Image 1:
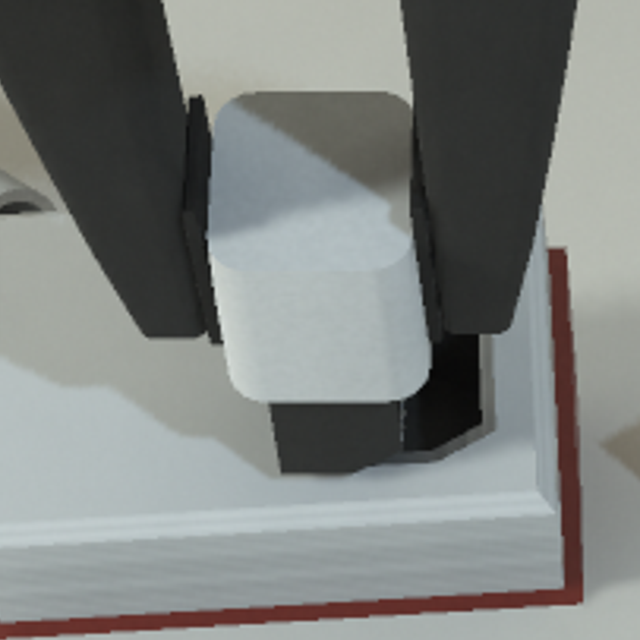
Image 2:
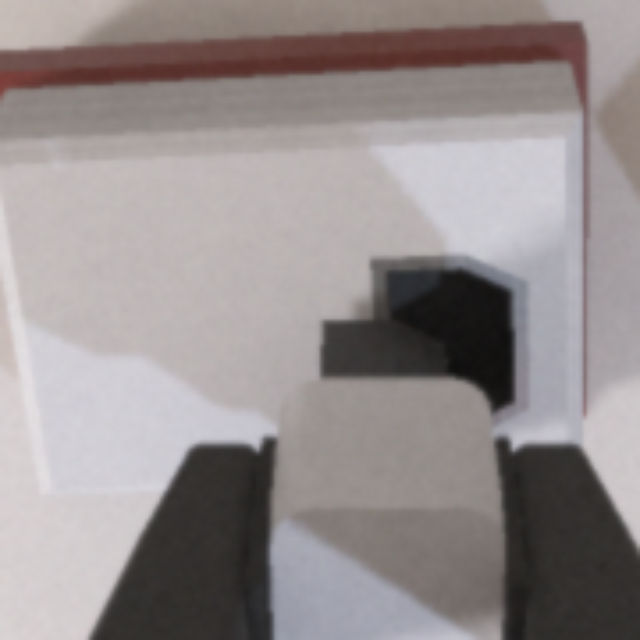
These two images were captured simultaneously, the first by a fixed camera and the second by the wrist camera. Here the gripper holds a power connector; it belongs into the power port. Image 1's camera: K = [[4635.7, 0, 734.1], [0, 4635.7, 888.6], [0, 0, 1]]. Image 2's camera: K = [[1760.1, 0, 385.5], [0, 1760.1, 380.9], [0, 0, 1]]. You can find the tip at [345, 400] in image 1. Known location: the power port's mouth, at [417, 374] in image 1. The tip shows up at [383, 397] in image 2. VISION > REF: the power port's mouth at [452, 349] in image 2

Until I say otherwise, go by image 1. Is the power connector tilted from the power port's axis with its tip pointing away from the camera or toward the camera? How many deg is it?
Toward, 1°

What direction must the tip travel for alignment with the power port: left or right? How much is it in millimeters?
Right, 6 mm

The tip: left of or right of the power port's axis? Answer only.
Left

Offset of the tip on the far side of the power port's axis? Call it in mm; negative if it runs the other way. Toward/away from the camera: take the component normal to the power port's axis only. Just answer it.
-3

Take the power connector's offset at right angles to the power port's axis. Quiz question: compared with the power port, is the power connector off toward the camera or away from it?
Toward it

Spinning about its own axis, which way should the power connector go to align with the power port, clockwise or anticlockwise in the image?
It should go anticlockwise.

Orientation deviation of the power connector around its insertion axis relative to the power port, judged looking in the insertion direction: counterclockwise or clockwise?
clockwise
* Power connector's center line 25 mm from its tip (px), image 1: [317, 214]
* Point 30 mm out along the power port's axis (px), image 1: [384, 151]
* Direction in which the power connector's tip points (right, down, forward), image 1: [0.01, 0.47, 0.88]
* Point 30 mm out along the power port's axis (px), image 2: [466, 565]
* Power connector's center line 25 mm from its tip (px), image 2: [387, 575]
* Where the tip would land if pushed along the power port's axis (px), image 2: [383, 387]
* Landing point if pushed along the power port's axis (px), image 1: [346, 412]

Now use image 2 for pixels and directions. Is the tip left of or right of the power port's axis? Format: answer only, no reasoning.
Left

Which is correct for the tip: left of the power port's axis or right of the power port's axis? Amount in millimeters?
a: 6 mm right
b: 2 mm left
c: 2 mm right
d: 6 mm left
d
